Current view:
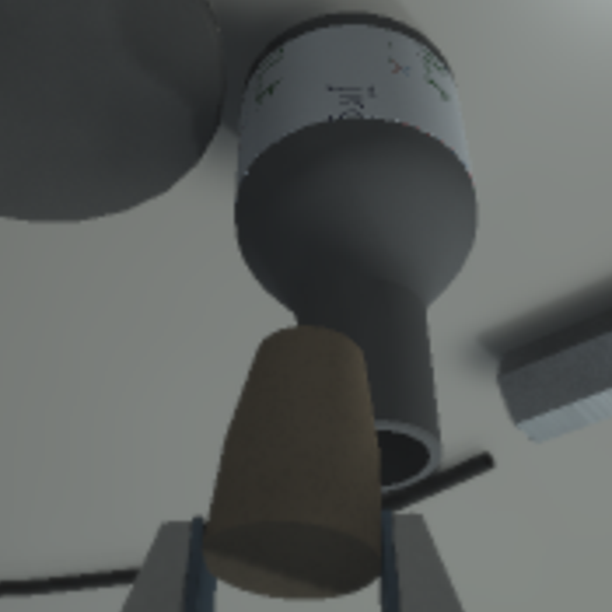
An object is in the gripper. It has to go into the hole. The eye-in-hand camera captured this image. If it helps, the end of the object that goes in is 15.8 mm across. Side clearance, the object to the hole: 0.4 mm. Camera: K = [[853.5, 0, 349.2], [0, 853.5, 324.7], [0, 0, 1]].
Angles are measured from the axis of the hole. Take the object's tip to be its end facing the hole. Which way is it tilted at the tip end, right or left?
right

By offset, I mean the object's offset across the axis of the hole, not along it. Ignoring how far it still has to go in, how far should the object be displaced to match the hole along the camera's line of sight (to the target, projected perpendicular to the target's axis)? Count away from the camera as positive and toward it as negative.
+28.4 mm

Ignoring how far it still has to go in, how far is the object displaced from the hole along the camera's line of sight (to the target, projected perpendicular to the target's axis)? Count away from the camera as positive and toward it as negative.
-28.4 mm

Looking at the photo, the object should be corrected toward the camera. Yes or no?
No

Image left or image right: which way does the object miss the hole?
Image left
